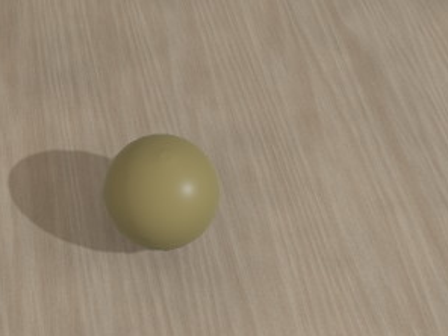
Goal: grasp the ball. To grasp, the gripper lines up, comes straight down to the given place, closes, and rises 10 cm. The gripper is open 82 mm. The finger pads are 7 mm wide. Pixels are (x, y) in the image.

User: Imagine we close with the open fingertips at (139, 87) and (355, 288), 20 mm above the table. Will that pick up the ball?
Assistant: No.
